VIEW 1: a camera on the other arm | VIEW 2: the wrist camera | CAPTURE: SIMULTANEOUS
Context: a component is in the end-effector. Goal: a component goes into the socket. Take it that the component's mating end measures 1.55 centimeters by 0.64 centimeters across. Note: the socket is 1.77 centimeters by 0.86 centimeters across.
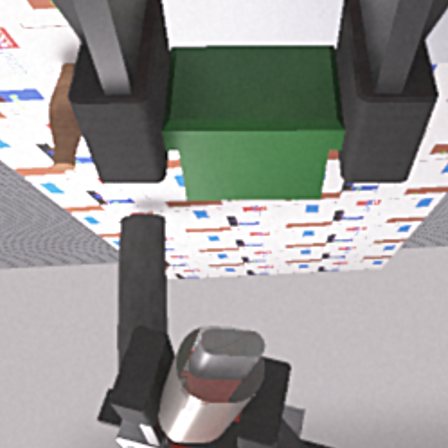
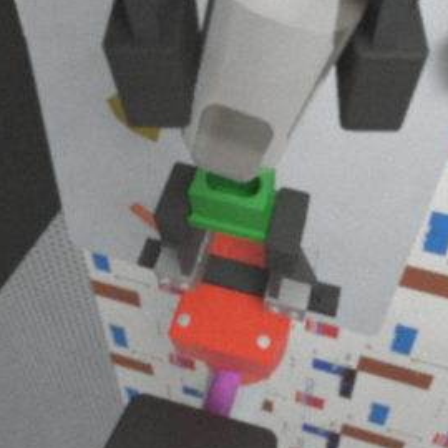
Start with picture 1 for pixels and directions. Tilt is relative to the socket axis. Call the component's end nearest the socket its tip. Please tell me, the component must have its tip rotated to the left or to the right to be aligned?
To the left.
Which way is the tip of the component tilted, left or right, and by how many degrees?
Right, 13 degrees
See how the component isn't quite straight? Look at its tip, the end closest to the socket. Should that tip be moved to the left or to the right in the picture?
Left
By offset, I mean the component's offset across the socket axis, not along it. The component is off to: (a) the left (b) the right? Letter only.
a
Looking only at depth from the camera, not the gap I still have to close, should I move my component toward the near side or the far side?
Toward the far side.
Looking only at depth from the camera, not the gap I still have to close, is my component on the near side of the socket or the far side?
It's on the near side.
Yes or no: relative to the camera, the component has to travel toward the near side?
No
